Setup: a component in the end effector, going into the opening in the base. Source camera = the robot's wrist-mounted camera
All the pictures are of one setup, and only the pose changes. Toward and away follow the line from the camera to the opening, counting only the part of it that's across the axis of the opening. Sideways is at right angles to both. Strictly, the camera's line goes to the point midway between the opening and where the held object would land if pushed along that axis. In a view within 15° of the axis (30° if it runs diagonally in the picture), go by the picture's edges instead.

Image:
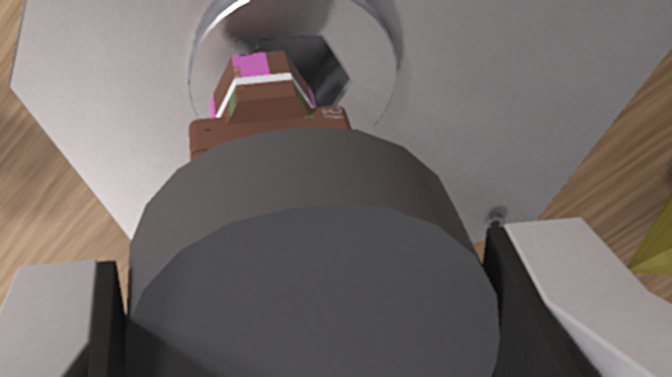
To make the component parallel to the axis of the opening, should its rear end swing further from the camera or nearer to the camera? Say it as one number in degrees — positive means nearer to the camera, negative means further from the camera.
-11
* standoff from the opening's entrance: 4.8 mm

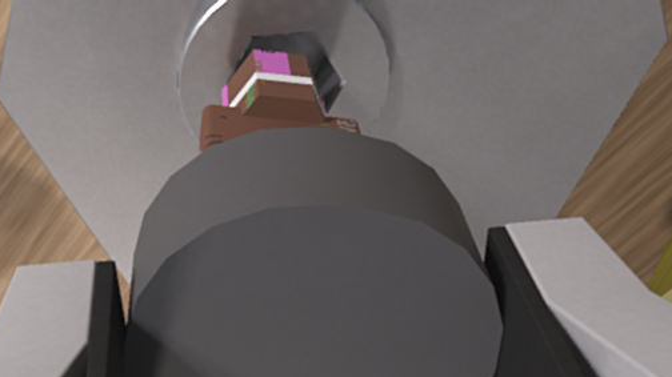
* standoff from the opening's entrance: 2.3 mm

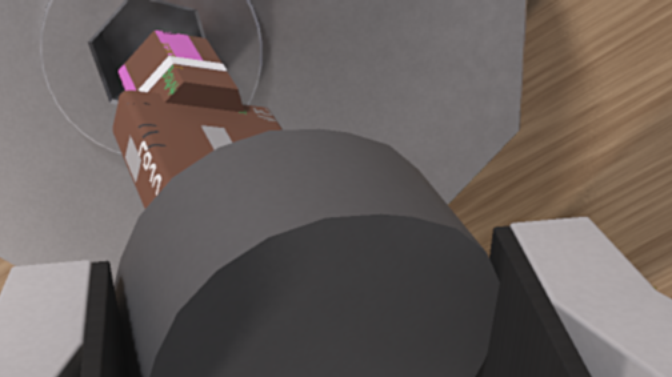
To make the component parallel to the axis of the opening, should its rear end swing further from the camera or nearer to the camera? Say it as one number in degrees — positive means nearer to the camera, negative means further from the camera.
7
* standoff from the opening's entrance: 2.3 mm

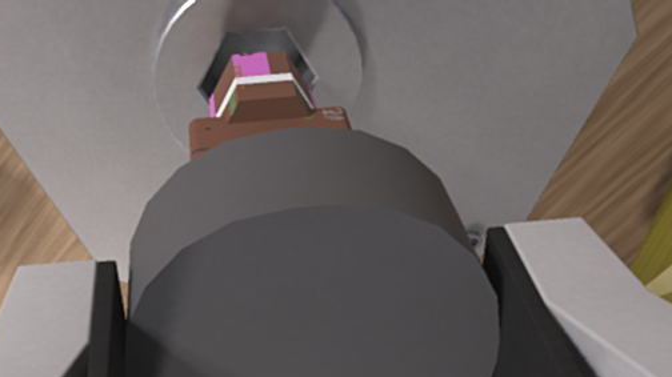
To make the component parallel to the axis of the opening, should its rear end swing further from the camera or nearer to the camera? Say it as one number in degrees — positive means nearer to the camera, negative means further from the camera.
0
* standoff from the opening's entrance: 4.9 mm

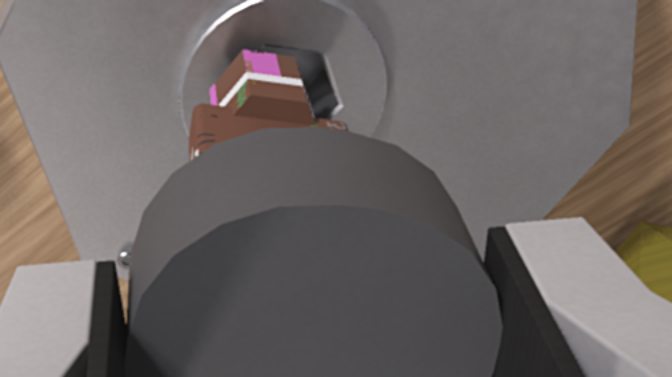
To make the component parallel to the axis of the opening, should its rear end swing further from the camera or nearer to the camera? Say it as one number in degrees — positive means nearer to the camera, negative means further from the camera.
-2
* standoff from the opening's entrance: 3.3 mm

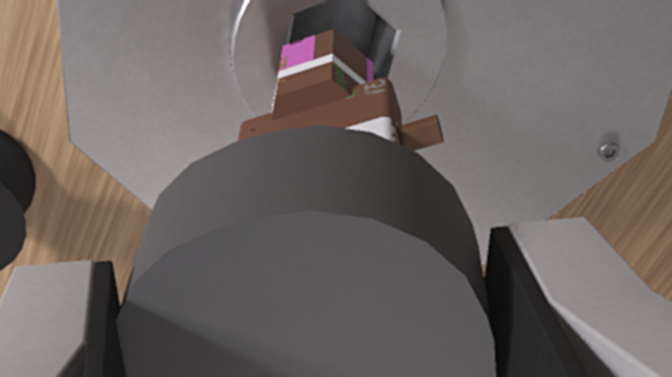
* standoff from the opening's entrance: 2.9 mm
